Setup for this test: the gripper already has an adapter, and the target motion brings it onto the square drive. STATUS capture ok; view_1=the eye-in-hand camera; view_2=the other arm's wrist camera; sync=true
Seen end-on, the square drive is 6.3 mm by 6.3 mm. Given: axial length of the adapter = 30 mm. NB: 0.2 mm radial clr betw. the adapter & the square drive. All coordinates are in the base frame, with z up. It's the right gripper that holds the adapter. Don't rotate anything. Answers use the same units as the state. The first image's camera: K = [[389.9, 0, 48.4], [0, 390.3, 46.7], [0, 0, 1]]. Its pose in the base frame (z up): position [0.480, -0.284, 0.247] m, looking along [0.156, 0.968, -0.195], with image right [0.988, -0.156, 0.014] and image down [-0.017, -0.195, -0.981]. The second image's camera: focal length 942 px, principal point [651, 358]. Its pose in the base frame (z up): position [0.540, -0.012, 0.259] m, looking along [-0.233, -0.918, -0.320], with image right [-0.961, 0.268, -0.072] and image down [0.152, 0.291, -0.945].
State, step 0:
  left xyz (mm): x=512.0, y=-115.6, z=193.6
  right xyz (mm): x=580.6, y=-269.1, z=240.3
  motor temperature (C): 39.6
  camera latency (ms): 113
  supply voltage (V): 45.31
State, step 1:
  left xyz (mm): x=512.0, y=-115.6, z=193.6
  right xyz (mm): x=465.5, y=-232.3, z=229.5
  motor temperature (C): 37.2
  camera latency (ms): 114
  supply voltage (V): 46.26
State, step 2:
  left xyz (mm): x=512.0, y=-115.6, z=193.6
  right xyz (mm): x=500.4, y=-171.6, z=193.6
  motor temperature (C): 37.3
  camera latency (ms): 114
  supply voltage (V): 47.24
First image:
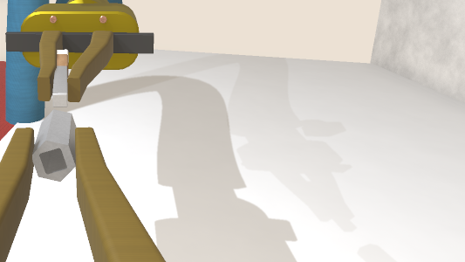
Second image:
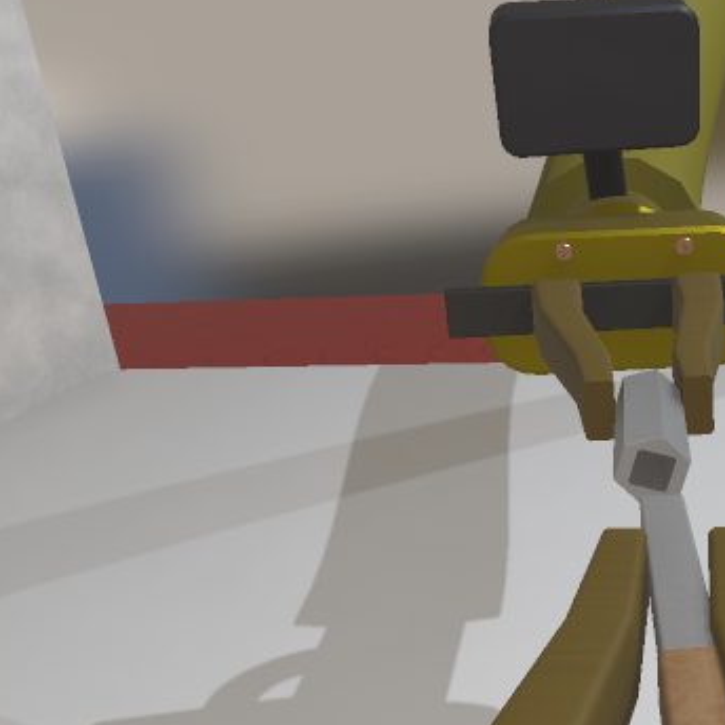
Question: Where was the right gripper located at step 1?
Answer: x=465.5, y=-232.3, z=229.5

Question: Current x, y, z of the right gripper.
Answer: x=500.4, y=-171.6, z=193.6
